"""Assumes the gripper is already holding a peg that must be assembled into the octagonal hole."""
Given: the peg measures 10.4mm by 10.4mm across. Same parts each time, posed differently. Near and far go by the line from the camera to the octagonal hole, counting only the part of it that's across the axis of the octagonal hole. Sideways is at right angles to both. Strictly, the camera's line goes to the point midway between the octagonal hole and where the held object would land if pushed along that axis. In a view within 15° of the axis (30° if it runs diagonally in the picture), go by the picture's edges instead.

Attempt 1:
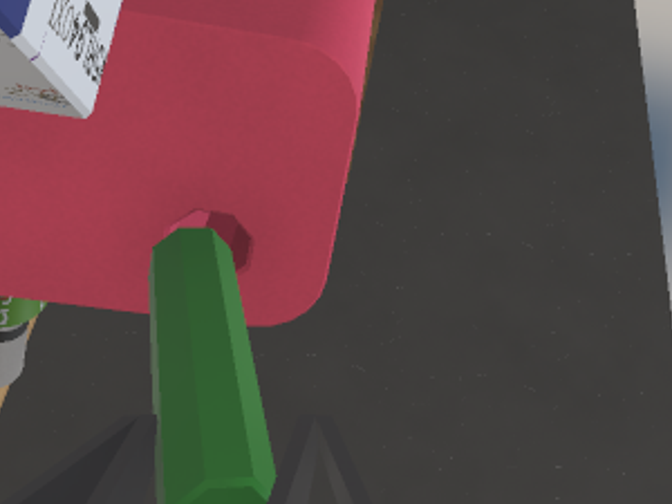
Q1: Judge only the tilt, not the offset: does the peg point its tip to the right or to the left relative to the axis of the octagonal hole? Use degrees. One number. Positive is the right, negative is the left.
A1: -11.7

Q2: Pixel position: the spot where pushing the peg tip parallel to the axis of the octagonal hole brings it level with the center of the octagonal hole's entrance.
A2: (194, 248)

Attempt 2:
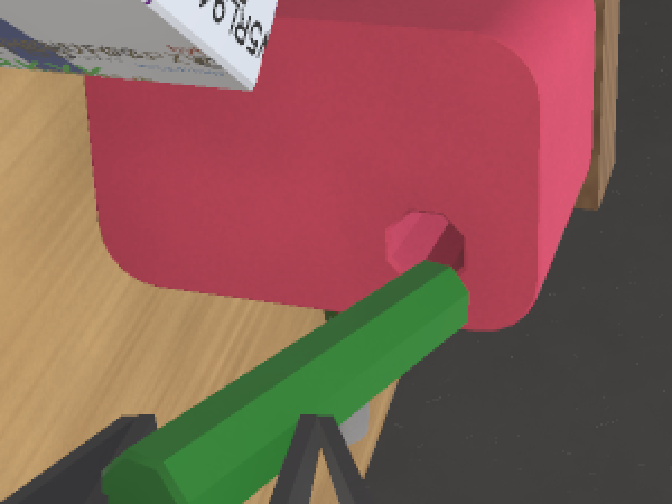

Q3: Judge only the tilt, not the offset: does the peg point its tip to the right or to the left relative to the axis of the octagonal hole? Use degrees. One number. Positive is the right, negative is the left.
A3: 14.7

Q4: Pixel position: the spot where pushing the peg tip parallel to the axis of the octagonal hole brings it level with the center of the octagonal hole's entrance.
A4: (455, 266)
